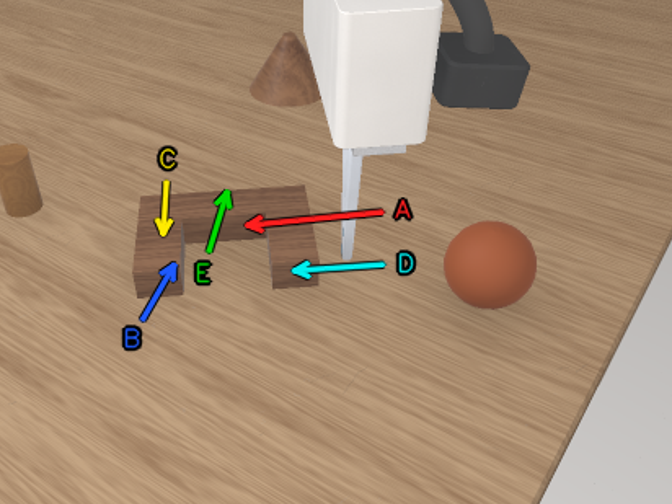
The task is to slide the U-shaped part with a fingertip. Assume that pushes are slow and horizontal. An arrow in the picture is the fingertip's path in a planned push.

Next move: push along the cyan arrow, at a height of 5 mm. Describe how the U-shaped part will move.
It slides, and turns clockwise by about 5° (seen from above).
